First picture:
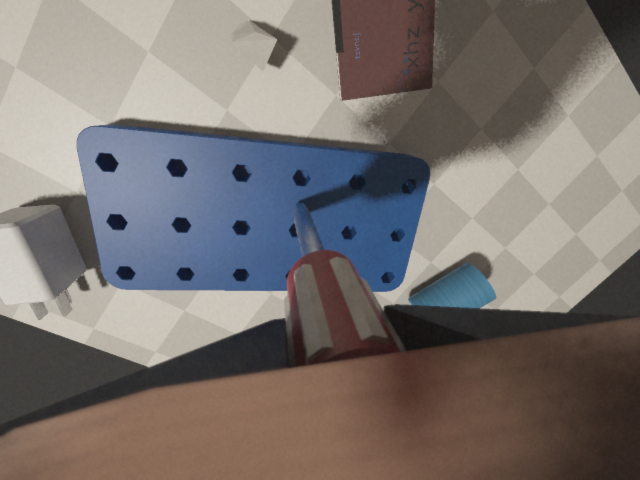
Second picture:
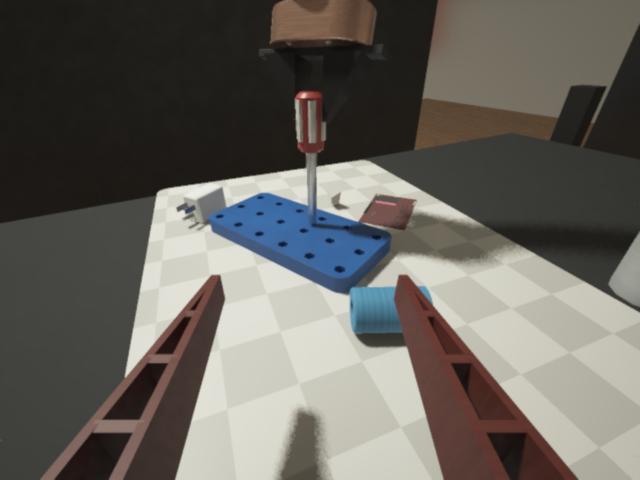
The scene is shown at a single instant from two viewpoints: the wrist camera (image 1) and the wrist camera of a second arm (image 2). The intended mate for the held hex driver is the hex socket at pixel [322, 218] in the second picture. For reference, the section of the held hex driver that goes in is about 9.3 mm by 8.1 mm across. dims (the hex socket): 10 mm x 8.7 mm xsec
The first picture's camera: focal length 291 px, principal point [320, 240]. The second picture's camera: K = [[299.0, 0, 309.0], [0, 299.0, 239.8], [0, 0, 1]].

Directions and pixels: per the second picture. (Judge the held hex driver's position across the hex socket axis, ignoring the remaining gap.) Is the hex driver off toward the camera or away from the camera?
toward the camera
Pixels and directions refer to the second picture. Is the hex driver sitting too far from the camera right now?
No
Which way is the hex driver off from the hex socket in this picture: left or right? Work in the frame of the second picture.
left
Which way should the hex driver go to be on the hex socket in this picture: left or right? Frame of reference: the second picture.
right
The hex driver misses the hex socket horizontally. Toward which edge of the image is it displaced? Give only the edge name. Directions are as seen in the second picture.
left
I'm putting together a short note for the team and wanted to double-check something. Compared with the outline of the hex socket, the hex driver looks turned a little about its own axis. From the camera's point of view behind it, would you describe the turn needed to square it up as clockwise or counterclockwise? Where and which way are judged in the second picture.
Clockwise
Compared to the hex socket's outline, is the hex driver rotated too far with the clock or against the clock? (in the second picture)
against
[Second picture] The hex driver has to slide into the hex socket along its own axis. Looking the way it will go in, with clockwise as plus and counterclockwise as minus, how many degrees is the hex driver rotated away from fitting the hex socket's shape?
-8°
